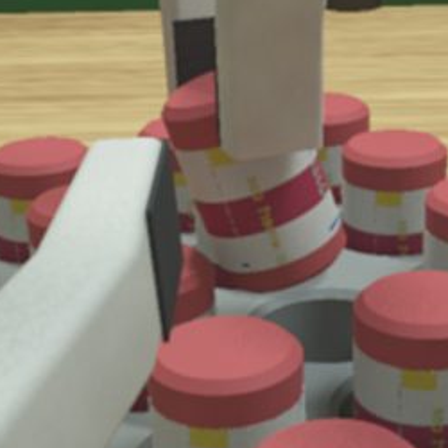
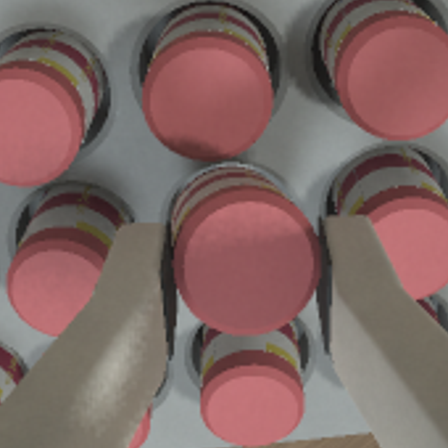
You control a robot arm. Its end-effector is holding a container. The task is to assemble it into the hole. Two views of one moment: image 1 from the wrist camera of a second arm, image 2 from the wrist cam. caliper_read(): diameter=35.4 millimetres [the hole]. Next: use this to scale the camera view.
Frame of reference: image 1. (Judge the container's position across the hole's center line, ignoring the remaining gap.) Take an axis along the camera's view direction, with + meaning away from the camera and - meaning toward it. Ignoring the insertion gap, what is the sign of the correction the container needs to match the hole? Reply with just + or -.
+
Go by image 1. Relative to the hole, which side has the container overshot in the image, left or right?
Left
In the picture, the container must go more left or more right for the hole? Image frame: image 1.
More right
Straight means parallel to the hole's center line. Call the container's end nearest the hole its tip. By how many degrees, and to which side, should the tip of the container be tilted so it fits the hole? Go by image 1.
17° to the left
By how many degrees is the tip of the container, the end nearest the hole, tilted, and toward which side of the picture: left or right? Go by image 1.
17° to the right
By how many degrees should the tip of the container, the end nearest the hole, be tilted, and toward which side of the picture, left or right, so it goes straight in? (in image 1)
17° to the left
